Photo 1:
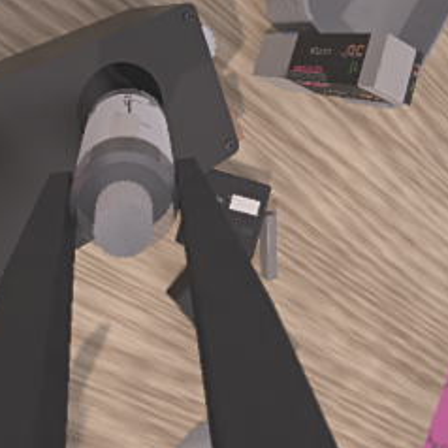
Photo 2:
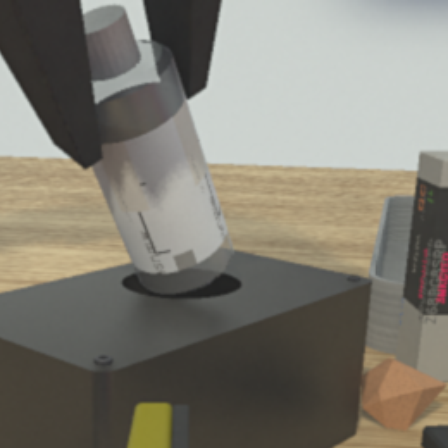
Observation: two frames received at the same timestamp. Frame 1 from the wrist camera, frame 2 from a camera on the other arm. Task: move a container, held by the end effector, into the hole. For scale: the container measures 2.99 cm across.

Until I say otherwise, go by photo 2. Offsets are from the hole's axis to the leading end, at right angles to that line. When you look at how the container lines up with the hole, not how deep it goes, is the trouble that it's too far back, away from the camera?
No
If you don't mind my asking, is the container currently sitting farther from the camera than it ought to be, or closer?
closer
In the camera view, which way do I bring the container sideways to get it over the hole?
To the left
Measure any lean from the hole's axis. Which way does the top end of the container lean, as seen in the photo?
Left
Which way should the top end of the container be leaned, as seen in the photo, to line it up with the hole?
Right
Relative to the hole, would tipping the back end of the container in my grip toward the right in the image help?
Yes
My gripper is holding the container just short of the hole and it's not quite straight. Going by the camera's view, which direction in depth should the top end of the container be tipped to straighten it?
Away from the camera
